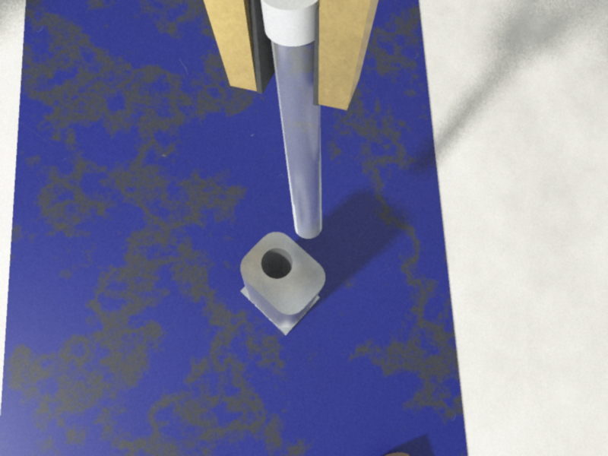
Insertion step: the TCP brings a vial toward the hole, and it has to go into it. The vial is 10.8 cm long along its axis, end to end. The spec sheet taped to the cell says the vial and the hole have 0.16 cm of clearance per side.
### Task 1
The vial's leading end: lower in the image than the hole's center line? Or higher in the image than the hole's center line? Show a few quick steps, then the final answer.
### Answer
Tip at (308, 227), hole at (276, 263)
Gap along the axis ≈ 22.1 mm
Pushed straight in, it lands at (304, 242)
Its miss has a component of 21.6 px up in the image
Scale that way ≈ 2.07 px/mm
Offset = 21.6 / 2.07 = 10.4 mm
=> higher

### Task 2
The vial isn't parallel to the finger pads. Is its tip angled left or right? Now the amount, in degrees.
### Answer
right, 1 degree

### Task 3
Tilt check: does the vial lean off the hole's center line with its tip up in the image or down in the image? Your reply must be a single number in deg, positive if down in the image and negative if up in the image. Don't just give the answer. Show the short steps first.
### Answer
Tip at (308, 227)
50 mm back along its center line: (303, 155)
If it were straight, that would be at (321, 179)
The difference has a component of 24.8 px up in the image
At about 2.8 px/mm, that's 24.8 / 2.8 = 8.9 mm
Its back end leans asin(8.9 / 50) = 10° that way, so its tip points down in the image
=> 10

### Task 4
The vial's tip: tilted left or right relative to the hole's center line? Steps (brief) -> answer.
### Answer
Tip at (308, 227)
50 mm back along its center line: (303, 155)
If it were straight, that would be at (321, 179)
The difference has a component of 17.1 px left
At about 3.07 px/mm, that's 17.1 / 3.07 = 5.6 mm
Its back end leans asin(5.6 / 50) = 6° that way, so its tip points right
=> right
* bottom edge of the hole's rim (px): (276, 278)
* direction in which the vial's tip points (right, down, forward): [0.05, 0.48, 0.88]
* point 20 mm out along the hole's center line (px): (277, 252)
